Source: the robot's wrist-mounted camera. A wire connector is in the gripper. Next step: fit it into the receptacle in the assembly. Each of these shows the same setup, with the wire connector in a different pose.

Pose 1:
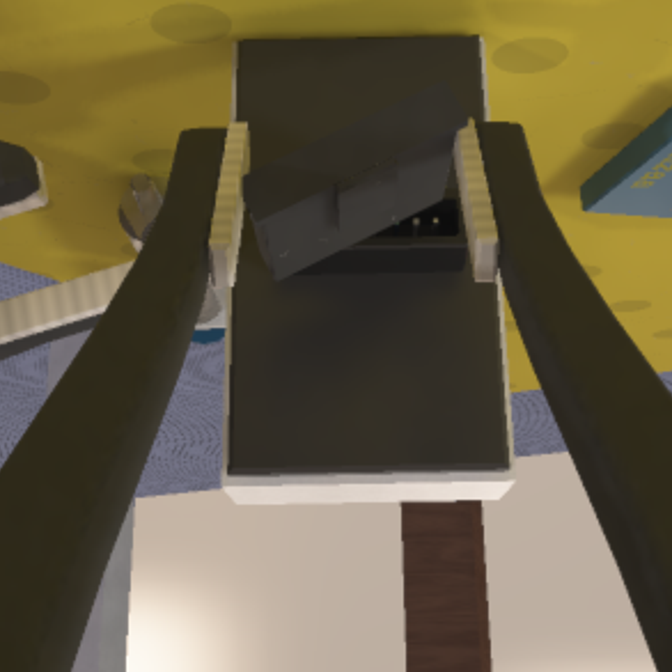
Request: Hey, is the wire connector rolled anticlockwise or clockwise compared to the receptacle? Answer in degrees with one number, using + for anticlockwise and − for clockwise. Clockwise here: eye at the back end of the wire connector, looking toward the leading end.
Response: 26.2

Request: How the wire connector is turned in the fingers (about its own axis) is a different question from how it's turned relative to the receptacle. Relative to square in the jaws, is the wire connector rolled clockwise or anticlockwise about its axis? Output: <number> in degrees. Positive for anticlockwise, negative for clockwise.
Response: 26.2

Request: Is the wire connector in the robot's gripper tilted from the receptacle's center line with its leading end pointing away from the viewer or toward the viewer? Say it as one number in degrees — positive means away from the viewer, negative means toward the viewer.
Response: 2.0

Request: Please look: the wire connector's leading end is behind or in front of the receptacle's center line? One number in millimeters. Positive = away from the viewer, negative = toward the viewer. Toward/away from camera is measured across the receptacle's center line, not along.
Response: -3.9

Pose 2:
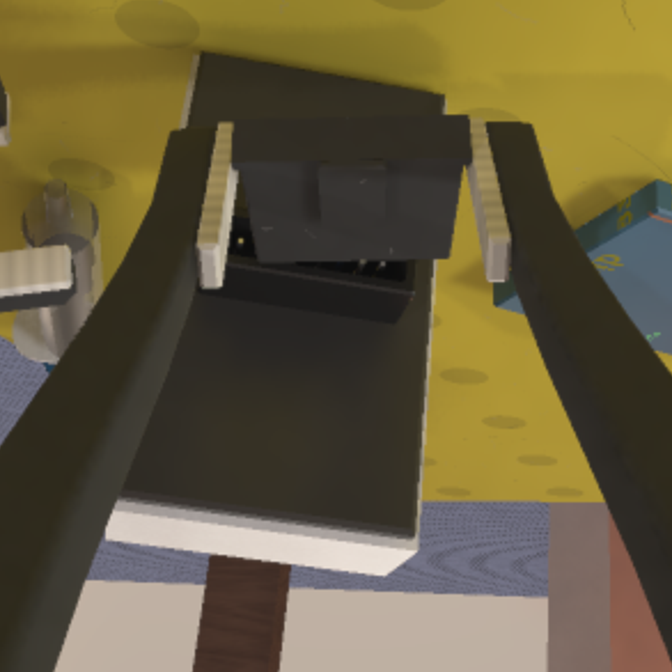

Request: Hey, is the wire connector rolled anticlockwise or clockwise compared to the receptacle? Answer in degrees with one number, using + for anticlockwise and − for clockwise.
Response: 6.5

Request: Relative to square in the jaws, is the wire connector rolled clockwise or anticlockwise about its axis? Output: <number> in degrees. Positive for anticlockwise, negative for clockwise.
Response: 0.0

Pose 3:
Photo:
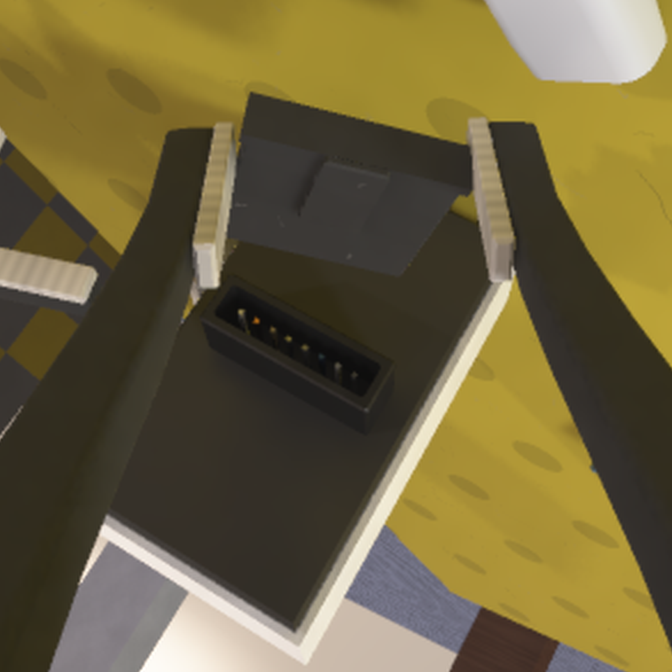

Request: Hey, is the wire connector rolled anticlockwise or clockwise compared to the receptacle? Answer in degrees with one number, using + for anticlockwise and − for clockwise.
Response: 22.4

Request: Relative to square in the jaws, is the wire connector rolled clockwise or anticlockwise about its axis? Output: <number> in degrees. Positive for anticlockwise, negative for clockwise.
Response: -8.9

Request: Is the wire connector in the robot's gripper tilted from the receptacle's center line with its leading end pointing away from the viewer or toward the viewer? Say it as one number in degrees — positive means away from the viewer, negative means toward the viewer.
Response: 3.1

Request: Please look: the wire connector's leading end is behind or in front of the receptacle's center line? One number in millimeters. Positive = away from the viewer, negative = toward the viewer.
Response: 5.3

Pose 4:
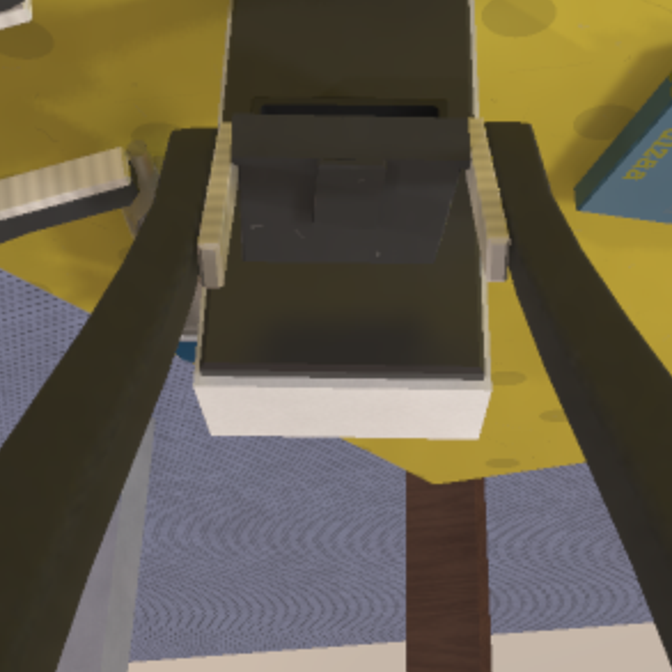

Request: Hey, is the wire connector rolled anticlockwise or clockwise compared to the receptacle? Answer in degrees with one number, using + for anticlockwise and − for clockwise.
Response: 2.1

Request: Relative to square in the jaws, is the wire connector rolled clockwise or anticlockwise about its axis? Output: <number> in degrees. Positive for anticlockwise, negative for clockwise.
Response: 0.0

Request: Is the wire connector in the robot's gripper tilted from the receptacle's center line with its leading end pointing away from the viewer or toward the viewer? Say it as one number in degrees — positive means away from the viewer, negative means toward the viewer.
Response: 0.4

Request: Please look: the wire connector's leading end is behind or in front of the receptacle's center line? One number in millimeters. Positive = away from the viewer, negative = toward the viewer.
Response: -23.0

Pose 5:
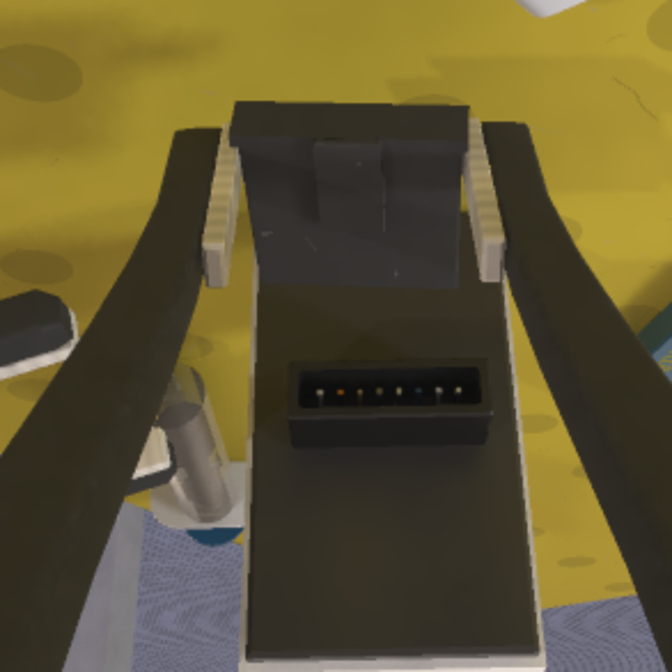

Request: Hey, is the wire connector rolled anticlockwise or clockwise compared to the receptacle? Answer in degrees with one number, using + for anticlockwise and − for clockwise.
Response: -5.0

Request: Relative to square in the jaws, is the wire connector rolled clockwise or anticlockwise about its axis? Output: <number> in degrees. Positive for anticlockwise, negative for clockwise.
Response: -5.1

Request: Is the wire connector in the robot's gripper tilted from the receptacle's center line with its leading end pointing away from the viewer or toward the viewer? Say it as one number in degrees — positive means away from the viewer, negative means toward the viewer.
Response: -9.6

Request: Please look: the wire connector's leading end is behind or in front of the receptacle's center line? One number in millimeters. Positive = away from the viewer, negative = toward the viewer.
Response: 7.0

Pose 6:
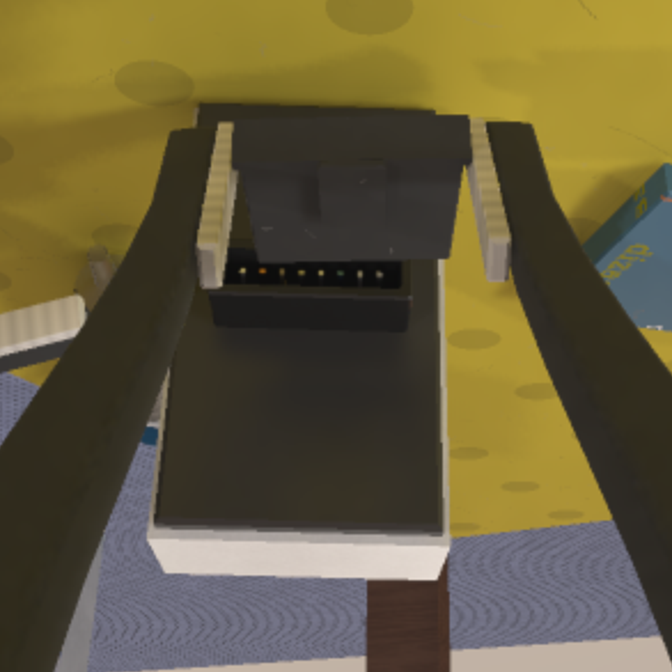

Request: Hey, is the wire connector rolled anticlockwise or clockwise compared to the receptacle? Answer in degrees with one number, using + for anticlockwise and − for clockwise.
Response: 2.2

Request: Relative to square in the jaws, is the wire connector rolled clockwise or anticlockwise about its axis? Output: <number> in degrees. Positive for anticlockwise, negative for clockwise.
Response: 0.0

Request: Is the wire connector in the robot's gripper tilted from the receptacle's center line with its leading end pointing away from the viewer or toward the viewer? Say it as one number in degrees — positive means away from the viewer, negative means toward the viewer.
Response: 1.7

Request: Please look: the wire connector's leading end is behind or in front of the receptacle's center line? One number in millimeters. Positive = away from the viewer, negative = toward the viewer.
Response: -2.4

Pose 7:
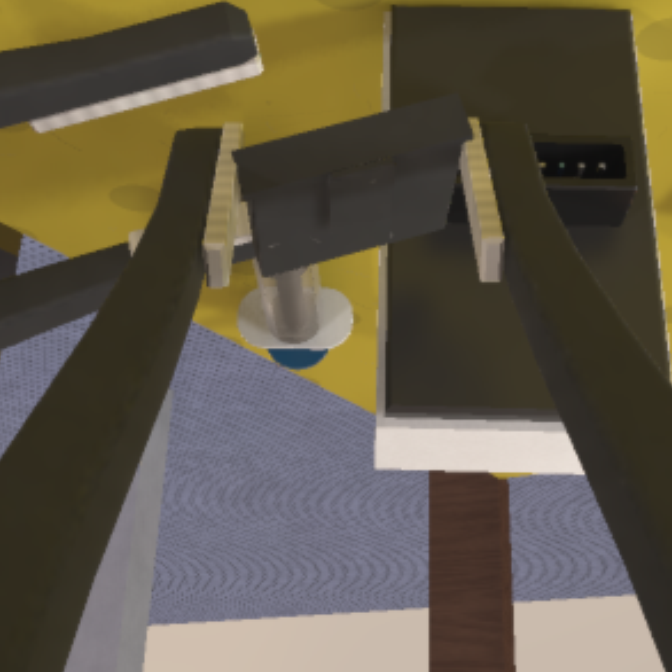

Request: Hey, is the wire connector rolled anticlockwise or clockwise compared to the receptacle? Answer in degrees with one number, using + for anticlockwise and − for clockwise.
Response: 18.4

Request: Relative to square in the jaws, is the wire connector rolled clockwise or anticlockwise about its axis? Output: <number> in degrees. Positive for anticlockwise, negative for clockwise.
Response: 15.7

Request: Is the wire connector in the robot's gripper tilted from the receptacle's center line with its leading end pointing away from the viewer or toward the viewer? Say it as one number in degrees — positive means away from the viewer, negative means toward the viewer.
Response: 2.9

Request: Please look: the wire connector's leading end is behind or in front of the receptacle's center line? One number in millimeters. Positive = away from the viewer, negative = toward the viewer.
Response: -18.6

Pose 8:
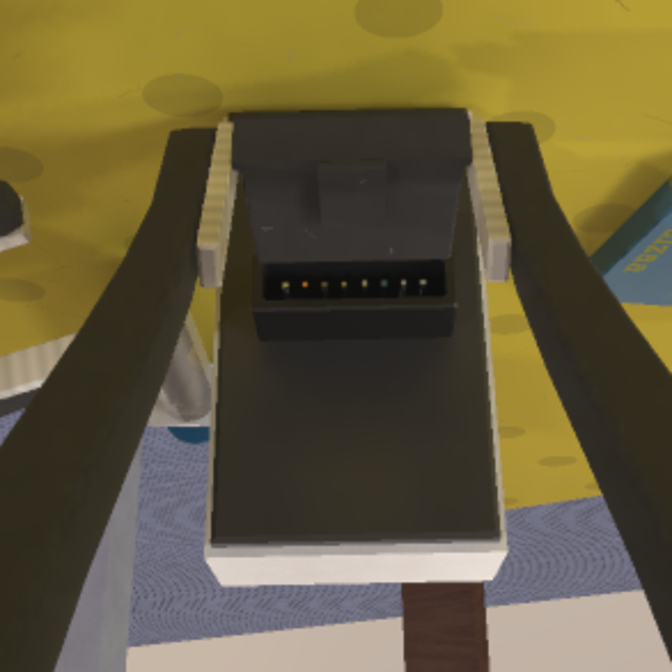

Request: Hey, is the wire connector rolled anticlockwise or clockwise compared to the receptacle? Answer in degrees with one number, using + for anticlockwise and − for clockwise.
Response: 0.0

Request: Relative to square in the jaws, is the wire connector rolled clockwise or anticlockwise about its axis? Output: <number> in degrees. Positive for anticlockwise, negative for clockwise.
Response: 0.0

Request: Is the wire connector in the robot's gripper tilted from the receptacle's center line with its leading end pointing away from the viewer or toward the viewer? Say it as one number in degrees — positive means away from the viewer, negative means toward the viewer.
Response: 0.0

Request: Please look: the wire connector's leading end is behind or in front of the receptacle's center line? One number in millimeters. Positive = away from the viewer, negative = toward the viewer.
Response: 0.0
